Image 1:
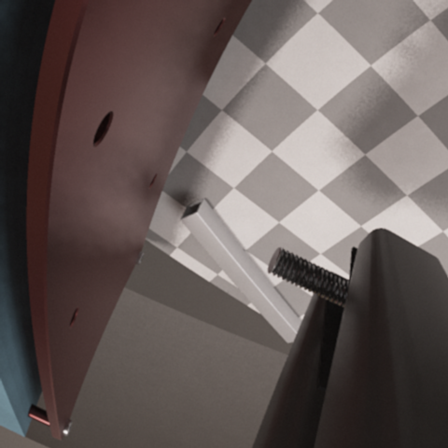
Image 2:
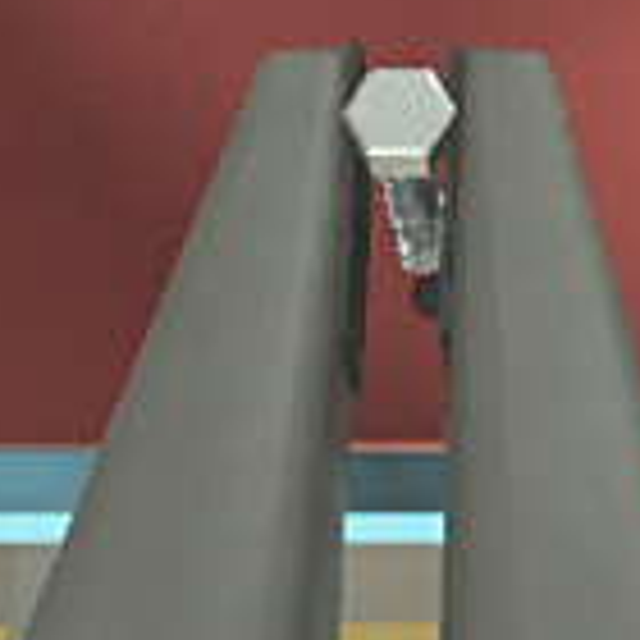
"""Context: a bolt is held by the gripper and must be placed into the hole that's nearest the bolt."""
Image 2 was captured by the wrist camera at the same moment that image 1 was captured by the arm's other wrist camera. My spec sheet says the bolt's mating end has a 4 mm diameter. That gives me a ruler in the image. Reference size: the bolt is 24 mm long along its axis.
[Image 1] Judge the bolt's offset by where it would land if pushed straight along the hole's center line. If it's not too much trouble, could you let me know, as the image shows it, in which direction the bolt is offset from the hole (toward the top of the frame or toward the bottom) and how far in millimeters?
Toward the bottom of the frame, 5.7 mm

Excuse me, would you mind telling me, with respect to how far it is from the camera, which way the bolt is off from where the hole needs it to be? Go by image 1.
Too near the camera

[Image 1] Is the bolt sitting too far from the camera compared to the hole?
No
